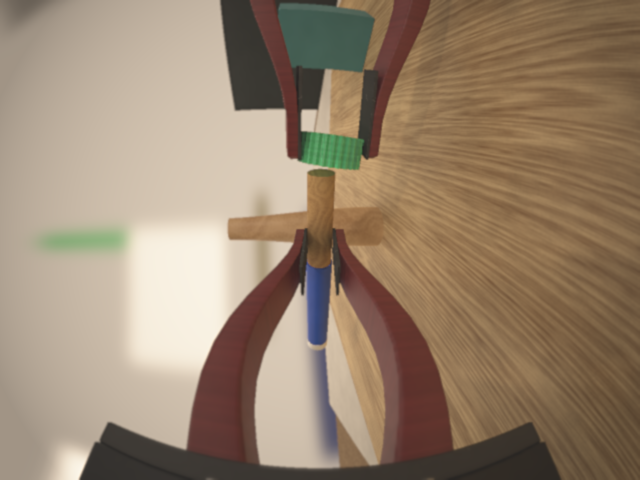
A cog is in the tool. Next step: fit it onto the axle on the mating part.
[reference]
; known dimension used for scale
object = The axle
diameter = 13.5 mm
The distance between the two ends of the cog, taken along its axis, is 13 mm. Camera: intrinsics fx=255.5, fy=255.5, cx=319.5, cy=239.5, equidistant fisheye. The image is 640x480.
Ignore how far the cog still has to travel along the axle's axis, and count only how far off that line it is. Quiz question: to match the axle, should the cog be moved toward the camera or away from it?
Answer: Away from it

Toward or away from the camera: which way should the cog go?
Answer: Away from the camera

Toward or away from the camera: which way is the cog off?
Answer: Toward the camera

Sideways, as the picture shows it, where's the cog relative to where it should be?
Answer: Too far right

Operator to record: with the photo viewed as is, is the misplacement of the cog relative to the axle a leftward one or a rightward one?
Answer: Rightward

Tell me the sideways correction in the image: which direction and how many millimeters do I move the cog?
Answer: Left, 3 mm

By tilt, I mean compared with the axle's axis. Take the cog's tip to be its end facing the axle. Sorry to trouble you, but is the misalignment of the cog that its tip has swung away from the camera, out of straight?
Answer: No

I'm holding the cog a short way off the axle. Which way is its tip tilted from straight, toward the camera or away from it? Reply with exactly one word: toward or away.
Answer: toward

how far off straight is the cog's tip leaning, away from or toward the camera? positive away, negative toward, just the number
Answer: -10°

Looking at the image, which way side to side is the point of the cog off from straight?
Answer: Left

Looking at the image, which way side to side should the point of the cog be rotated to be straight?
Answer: Right

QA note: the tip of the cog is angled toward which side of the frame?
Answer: Left
